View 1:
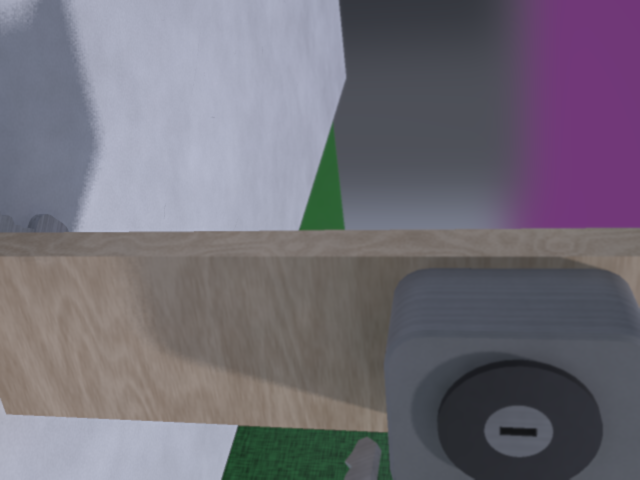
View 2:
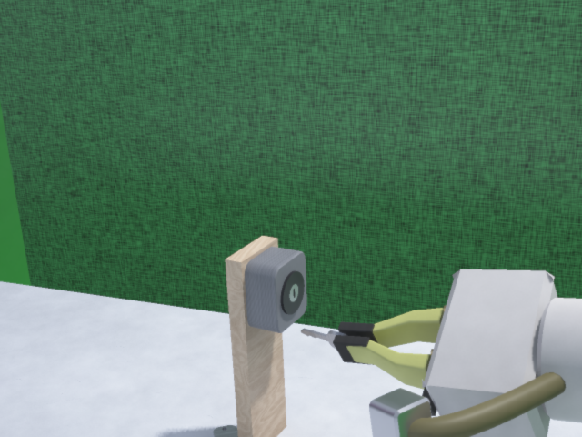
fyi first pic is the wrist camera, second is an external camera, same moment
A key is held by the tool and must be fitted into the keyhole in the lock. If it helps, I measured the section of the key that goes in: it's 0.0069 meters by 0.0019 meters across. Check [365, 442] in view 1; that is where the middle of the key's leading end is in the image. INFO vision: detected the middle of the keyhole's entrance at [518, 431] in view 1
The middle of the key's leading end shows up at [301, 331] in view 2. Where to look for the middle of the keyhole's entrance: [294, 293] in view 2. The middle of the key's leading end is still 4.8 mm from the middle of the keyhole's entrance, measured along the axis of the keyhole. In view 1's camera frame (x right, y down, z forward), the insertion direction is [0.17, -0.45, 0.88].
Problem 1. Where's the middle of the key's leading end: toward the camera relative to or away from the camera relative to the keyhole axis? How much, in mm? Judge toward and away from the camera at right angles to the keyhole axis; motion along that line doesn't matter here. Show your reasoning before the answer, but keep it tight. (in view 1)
View 1: leading end at [365, 442], keyhole at [518, 431]
View 2: leading end at [301, 331], keyhole at [294, 293]
Let g be the gap along the axis, d the offset away from view 1's camera, and s the offset to the right in view 1
s ≈ -29.4 mm
In view 1 it looks 0.7 mm out along the axis: 0.67 g + 0.74 d + 0.11 s = 0.7
In view 2 it looks 10.7 mm out along the axis: 0.89 g + 0.4 d - 0.2 s = 10.7
Solving: g = 5.1 mm, d = 0.7 mm
So: away, 0.7 mm
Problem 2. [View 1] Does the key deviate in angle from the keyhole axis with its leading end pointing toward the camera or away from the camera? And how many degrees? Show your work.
If it were straight, the key would be seen about 43° from end-on
It's seen about 41° from end-on
Its back end leans 43 - 41 = 2° toward the camera, so its leading end points away from the camera
So: away, 2°
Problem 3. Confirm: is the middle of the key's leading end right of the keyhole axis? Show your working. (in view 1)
Leading end at [365, 442], keyhole at [518, 431]
Gap along the axis ≈ 4.8 mm
Pushed straight in, it lands at [368, 425]
Its miss has a component of 150.4 px left
Scale that way ≈ 5.12 px/mm
Offset = 150.4 / 5.12 = 29.4 mm
So: no
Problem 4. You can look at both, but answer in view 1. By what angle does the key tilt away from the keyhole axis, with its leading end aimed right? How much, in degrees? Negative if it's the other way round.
1
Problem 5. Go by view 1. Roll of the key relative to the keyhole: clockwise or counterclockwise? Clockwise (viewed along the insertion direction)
counterclockwise
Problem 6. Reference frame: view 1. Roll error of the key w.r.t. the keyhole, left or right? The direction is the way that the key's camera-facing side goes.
left
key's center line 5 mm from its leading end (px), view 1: [362, 459]
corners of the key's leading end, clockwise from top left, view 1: [358, 440], [367, 436], [372, 444], [363, 447]
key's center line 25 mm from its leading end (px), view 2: [331, 339]
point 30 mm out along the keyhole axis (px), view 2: [331, 300]
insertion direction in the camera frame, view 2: [-0.87, -0.13, 0.47]
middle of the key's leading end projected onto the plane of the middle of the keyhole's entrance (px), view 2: [295, 329]
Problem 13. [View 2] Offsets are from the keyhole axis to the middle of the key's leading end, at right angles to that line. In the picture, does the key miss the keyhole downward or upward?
It misses downward in the picture.
